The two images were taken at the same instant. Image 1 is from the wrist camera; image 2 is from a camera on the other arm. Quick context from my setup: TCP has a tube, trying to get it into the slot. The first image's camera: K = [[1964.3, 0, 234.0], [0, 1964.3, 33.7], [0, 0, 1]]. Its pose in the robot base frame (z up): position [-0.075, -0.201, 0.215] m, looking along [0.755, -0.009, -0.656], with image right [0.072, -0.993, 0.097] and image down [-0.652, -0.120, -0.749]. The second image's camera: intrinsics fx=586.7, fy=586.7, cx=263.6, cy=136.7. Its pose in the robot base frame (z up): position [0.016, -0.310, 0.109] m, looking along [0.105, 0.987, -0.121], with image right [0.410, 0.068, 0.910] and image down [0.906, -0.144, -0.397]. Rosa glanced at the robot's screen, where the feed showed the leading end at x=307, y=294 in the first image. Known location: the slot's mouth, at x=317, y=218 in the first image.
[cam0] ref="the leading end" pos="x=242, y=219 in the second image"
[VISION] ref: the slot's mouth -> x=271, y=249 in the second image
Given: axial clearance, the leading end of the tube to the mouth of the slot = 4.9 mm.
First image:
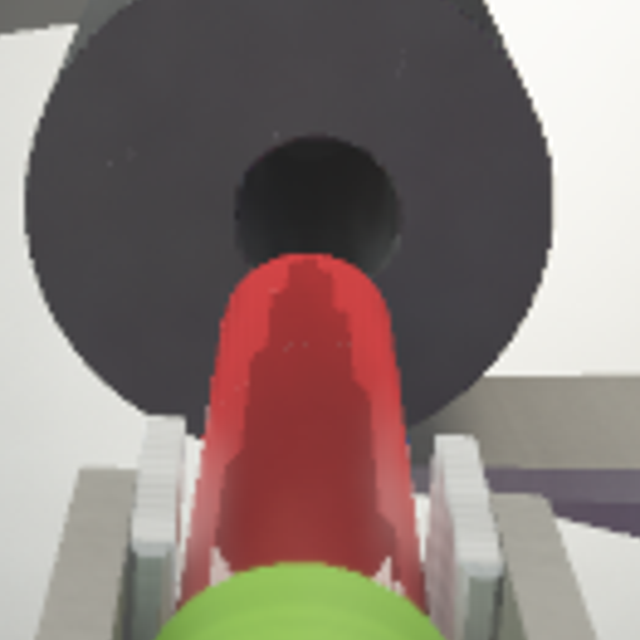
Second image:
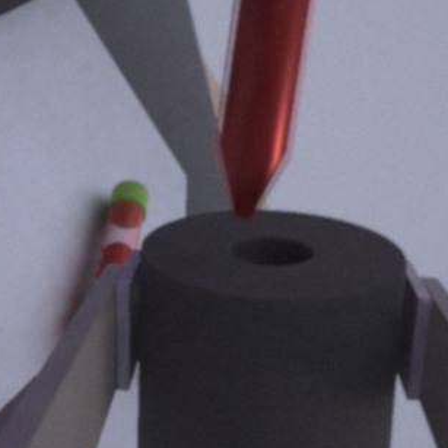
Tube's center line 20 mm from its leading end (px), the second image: x=259, y=106
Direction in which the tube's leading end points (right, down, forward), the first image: [0.04, -0.14, 0.99]
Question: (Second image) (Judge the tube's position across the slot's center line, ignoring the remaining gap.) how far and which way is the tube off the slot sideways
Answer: 5 mm left
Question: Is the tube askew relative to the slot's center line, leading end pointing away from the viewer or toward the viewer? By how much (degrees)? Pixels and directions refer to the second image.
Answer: 2° toward
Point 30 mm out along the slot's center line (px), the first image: x=325, y=354
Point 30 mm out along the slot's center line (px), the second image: x=280, y=77
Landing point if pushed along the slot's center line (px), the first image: x=306, y=274
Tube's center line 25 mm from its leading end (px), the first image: x=305, y=387
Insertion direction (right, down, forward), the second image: [-0.05, 0.99, 0.15]
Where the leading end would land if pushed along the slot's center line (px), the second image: x=241, y=247
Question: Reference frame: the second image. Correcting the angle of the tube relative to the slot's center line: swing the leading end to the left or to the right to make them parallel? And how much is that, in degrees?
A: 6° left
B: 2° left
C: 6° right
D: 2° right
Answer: C
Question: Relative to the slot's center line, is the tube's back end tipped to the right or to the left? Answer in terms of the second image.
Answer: Right
